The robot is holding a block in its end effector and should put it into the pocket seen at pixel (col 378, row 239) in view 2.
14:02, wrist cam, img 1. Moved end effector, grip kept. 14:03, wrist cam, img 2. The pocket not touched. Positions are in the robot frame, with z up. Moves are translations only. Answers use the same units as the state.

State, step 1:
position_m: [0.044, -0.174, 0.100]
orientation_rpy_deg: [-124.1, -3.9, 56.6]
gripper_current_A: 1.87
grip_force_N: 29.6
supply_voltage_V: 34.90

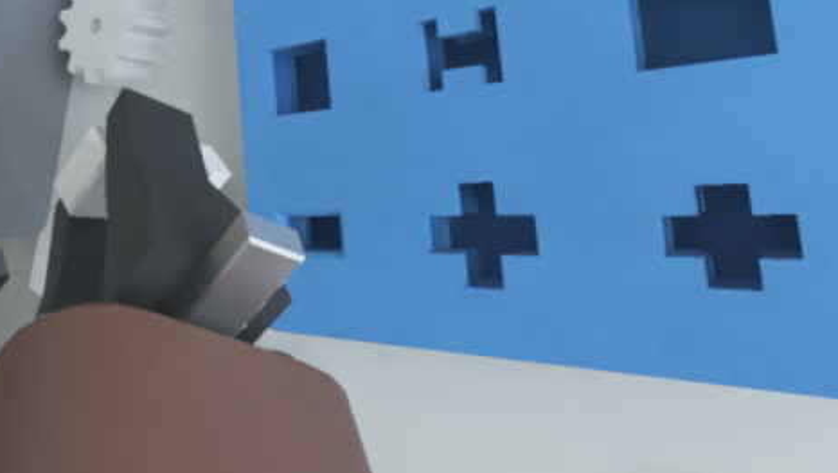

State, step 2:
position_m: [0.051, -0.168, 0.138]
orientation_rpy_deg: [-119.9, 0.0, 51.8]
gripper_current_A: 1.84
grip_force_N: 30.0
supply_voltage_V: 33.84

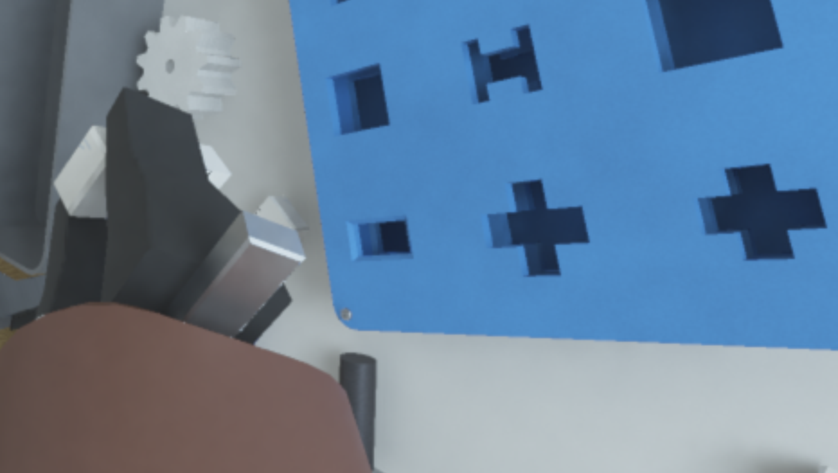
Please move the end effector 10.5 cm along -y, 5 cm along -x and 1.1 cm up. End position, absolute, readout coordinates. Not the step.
[0.001, -0.273, 0.149]
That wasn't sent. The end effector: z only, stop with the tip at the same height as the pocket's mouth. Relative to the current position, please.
[0.000, 0.000, -0.081]
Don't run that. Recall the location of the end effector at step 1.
[0.044, -0.174, 0.100]
